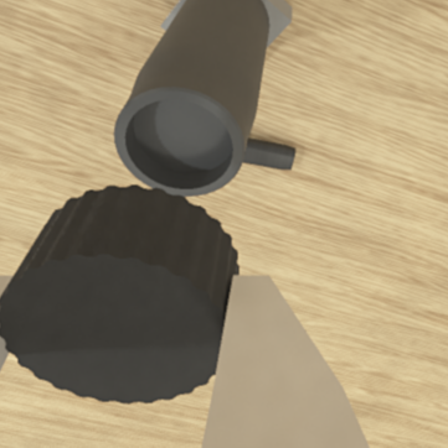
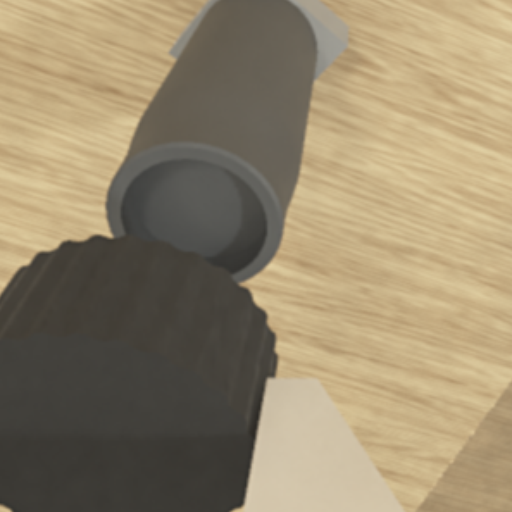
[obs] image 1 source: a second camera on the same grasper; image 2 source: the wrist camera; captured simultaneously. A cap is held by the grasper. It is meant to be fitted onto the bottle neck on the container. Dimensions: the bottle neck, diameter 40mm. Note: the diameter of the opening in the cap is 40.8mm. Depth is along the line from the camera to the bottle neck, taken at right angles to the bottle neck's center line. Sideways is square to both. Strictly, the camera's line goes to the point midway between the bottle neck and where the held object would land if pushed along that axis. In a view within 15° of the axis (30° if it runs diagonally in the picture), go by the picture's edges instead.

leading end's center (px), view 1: [142, 263]
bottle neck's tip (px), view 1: [179, 147]
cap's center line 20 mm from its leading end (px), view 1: [118, 333]
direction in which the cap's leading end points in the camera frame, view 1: [-0.03, -0.53, 0.85]
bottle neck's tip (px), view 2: [194, 222]
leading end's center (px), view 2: [141, 345]
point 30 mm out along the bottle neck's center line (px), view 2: [162, 310]
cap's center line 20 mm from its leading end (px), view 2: [101, 444]
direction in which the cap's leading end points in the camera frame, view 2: [0.03, -0.55, 0.84]
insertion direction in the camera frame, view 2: [0.00, -0.53, 0.85]
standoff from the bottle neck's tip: 4.4 cm
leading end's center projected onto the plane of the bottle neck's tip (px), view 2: [194, 205]
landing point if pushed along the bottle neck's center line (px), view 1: [179, 159]

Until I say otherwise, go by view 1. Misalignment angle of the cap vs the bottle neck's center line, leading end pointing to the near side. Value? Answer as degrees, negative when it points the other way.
-2

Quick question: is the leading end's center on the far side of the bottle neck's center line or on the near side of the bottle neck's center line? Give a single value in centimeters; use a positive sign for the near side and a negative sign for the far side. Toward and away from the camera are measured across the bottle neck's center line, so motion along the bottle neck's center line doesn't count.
-0.4

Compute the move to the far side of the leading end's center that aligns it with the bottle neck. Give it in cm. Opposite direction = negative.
-0.4

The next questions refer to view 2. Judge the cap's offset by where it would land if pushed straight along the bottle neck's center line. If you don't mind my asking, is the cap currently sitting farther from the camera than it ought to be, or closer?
closer

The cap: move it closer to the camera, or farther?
Farther
